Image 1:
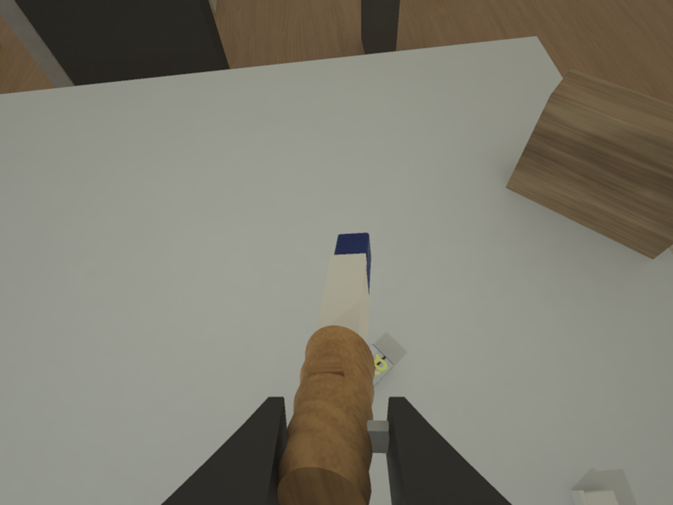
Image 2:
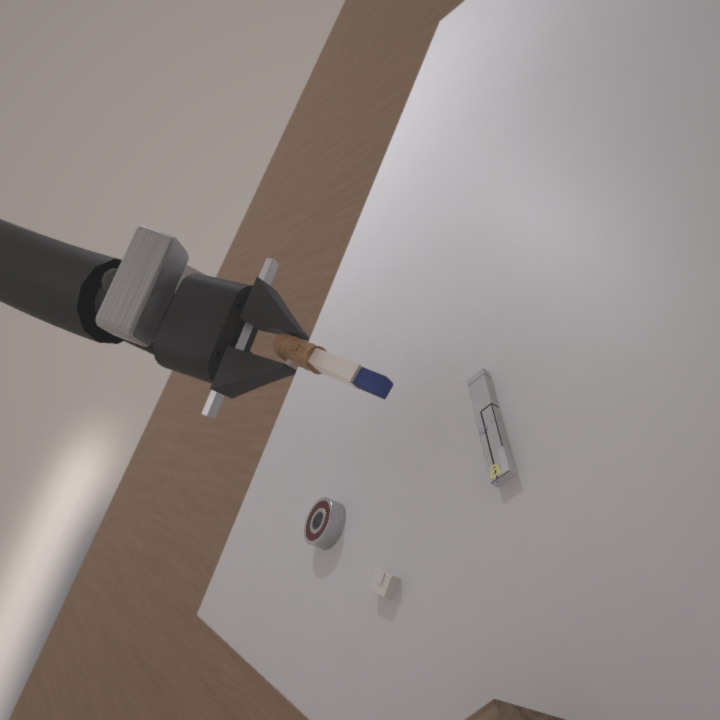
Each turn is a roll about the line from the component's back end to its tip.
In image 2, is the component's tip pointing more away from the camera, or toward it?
toward
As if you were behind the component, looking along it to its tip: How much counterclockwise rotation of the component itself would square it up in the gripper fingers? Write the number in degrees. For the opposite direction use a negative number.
-7.2
